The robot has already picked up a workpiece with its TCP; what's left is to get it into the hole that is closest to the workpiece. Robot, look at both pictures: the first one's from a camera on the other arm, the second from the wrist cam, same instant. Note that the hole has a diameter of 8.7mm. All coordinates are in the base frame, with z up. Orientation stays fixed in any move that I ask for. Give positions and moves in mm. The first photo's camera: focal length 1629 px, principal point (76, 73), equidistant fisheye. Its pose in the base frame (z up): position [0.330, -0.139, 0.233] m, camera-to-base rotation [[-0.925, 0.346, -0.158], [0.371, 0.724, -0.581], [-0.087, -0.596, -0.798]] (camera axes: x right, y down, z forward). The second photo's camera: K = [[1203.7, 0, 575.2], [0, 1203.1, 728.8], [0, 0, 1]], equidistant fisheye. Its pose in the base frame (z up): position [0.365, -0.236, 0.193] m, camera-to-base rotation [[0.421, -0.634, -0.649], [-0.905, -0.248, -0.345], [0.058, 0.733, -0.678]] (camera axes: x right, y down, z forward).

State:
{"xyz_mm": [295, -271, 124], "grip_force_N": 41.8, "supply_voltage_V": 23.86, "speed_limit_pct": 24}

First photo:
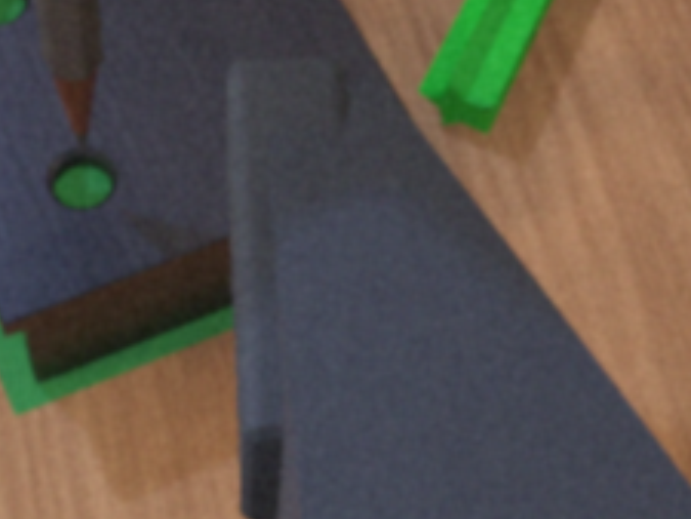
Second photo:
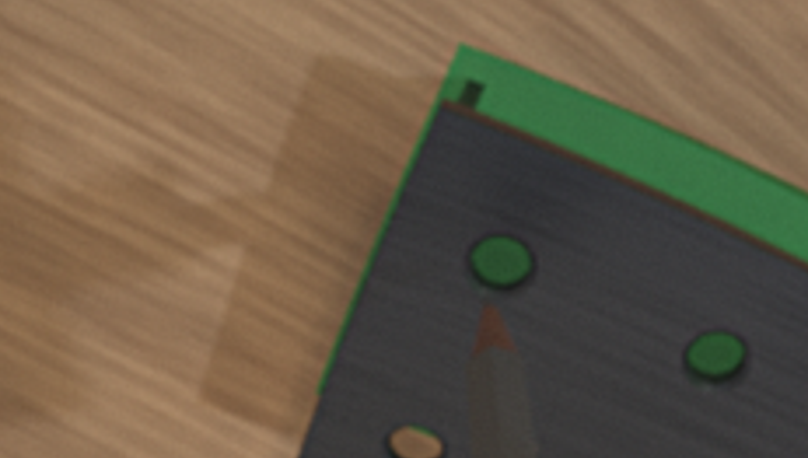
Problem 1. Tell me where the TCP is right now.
[295, -271, 124]
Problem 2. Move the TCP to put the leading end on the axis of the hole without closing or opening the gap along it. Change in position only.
[0, -1, 0]
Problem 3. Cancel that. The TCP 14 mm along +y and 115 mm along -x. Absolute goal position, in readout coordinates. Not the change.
[180, -257, 124]
